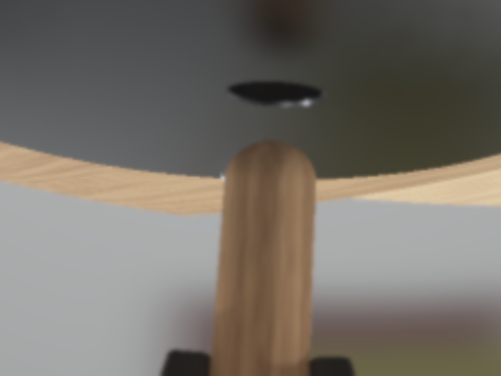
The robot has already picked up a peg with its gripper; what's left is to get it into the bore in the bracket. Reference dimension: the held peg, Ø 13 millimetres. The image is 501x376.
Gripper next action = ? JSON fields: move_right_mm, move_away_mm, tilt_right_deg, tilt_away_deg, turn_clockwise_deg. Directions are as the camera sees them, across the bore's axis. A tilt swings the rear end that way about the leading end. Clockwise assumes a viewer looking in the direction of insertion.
{"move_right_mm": 0.0, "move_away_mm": -0.2, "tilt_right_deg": 0, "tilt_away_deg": 0, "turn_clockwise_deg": 0}

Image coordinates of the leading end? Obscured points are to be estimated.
(272,141)

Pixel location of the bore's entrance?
(274,94)

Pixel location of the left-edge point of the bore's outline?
(227,92)

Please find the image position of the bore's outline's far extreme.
(274,105)

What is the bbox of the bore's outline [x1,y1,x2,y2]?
[227, 81, 322, 105]

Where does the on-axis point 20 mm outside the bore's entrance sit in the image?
(267,226)

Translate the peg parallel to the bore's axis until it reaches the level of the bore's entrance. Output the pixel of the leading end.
(274,94)
